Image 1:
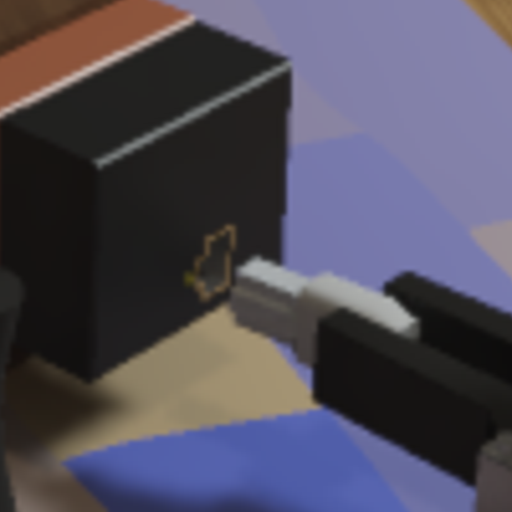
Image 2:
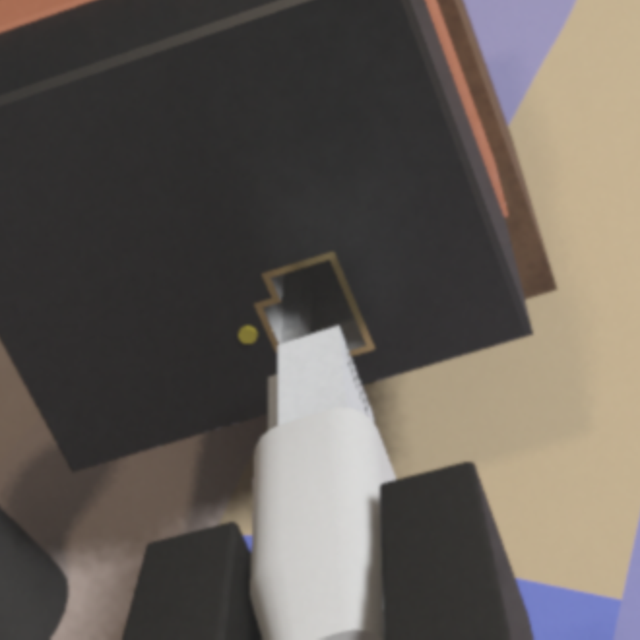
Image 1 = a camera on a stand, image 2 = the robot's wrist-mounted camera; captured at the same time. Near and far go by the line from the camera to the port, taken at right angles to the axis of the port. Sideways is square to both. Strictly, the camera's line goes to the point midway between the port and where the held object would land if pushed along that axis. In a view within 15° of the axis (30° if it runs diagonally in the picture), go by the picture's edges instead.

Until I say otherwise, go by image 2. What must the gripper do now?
Tilt the held Ethernet plug's tail end 4 deg to the left and 2 deg away from the viewer, pivoting on its tip. Turn it 2 deg anticlockwise, as seen from its tail end. Shift the held Ethernet plug 1.0 mm to the left and 3.0 mm toward the viewer. Then push it straight in.
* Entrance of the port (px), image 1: (217, 262)
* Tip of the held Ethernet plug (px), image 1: (244, 290)
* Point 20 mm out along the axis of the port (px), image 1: (298, 301)
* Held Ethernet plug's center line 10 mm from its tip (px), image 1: (287, 308)
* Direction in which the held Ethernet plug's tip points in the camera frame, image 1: [-0.76, -0.24, 0.61]
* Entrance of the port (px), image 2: (319, 311)
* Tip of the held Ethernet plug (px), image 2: (326, 378)
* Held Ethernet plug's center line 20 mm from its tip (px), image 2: (336, 528)
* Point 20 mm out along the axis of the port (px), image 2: (312, 446)
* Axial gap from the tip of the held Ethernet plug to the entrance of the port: 7.1 mm
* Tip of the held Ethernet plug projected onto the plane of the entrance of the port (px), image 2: (327, 335)
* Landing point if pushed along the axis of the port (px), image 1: (215, 277)
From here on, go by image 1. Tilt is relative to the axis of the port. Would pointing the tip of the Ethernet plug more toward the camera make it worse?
Yes
